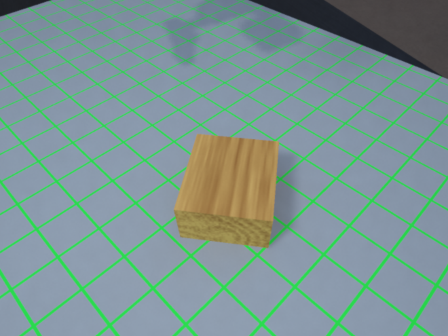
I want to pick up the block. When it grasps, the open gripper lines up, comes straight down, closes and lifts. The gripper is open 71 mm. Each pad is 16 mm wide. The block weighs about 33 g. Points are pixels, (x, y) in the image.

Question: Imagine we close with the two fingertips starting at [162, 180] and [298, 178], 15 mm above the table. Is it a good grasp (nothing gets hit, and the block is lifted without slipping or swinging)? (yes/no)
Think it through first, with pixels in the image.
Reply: Way in: clear.
The fingers overlap it by 9 mm from their tips.
Width at the pads: 47 mm
Once gripped, the pads press on it about 10° from head-on.
Weight: about 33 g
Center of mass: [230, 188], 3 mm horizontally from the middle of where it's gripped
The pads can hold that.
Answer: yes
